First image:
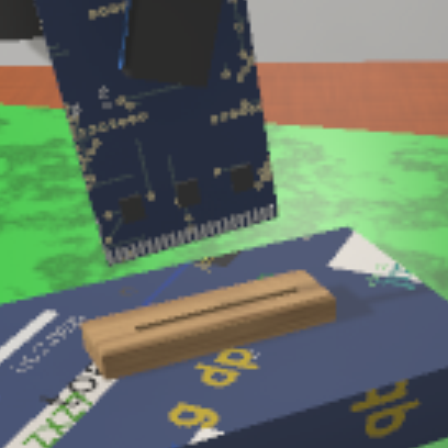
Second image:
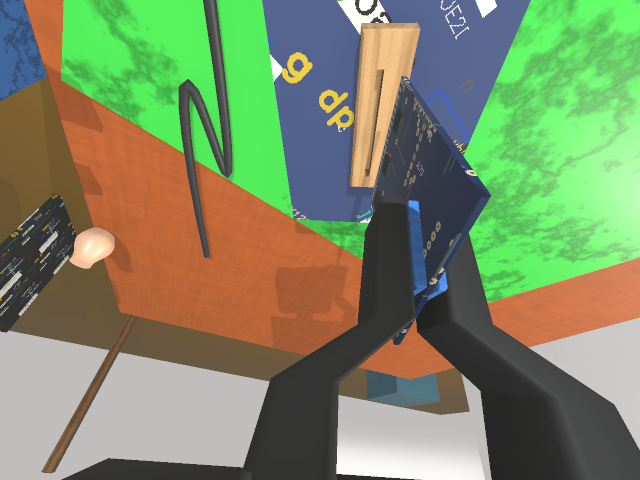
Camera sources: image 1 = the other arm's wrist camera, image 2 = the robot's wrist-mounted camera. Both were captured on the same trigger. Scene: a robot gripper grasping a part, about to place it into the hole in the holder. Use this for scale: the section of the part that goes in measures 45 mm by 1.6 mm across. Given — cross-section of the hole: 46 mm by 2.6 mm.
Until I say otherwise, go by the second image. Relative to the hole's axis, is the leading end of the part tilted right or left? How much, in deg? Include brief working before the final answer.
Leading end at [385, 147]
50 mm back along its center line: [414, 245]
If it were straight, that would be at [399, 260]
The difference has a component of 15.3 px right
At about 4.44 px/mm, that's 15.3 / 4.44 = 3.4 mm
Its back end leans asin(3.4 / 50) = 4° that way, so its leading end points left
Final answer: left, 4°
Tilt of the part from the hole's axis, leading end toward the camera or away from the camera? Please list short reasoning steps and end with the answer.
If it were straight, the part would be seen about 32° from end-on
It's seen about 27° from end-on
Its back end leans 32 - 27 = 5° toward the camera, so its leading end points away from the camera
Final answer: away
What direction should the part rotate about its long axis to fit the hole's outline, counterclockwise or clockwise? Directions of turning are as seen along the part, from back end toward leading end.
counterclockwise
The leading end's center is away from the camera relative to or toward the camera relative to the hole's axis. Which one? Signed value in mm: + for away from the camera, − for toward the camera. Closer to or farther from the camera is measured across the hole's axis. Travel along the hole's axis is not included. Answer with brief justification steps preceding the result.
The second image: leading end at [385, 147], hole at [372, 131]
The first image: leading end at [194, 240], hole at [220, 308]
Let g be the gap along the axis, d the offset away from the second image's camera, and s the offset to the right in the second image
s ≈ 4.4 mm
In the second image it looks 6.0 mm out along the axis: 0.48 g + 0.87 d - 0.03 s = 6.0
In the first image it looks 17.2 mm out along the axis: 0.87 g + 0.27 d + 0.4 s = 17.2
Solving: g = 18.8 mm, d = -3.3 mm
Final answer: -3.3
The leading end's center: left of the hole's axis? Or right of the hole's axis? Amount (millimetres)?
right, 4.4 mm
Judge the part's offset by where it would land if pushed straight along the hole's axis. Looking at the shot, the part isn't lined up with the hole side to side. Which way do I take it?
Left
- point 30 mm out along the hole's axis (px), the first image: [213, 199]
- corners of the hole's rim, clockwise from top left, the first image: [134, 326], [296, 287], [300, 291], [137, 331]
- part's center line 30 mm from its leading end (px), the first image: [170, 123]
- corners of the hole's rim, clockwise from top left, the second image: [376, 69], [384, 69], [369, 176], [363, 176]
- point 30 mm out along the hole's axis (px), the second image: [375, 176]
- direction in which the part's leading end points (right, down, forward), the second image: [0.05, -0.69, 0.72]
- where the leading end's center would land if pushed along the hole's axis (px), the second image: [382, 121]
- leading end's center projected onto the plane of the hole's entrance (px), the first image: [199, 306]
